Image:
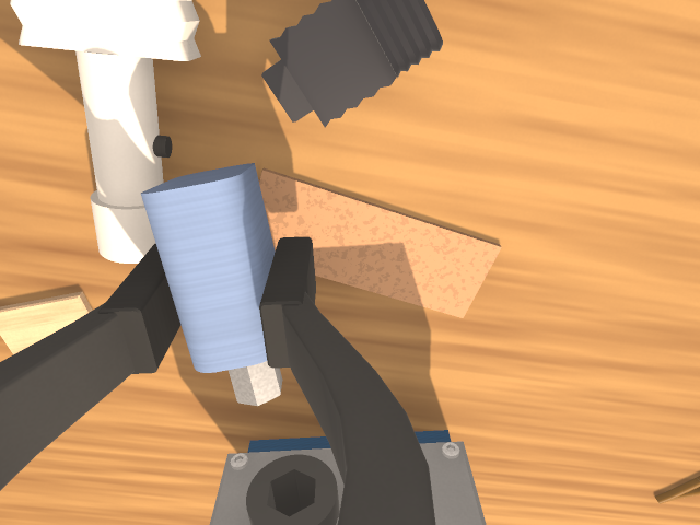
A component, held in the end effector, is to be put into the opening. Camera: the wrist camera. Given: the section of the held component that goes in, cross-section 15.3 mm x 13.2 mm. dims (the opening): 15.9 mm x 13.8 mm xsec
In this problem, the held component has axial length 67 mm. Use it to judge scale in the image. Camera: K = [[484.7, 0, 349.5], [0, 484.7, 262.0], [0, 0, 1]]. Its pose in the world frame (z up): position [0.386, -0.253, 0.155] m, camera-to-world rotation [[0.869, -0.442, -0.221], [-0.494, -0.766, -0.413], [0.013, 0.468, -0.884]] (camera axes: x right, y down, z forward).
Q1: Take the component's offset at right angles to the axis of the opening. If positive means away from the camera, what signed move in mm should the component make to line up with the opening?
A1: -19.4 mm
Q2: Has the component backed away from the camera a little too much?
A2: Yes
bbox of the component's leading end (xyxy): [239, 380, 281, 405]
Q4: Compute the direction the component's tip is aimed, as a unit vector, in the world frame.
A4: [-0.33, -0.93, 0.18]
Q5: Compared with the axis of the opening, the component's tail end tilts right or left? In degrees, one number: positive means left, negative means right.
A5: 4
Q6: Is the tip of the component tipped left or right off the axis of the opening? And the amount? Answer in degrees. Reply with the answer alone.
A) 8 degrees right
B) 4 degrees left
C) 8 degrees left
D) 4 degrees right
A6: D
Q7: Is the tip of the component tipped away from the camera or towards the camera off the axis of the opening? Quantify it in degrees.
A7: towards, 12 degrees
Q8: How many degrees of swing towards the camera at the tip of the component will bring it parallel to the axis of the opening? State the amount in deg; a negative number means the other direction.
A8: -12
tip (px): [261, 392]
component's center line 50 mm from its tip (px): [219, 237]
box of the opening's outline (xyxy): [267, 470, 315, 515]
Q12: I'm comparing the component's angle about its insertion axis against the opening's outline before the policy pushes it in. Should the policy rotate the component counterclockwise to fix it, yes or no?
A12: No.
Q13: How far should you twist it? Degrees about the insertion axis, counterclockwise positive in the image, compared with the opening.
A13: -4
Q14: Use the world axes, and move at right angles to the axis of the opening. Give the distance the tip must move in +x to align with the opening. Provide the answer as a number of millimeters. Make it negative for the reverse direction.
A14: 7.7
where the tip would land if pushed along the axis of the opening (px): [271, 445]
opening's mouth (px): [291, 491]
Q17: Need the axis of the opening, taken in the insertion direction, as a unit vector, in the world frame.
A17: [-0.44, -0.90, 0.00]
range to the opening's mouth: 16.0 cm
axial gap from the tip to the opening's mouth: 22.9 mm
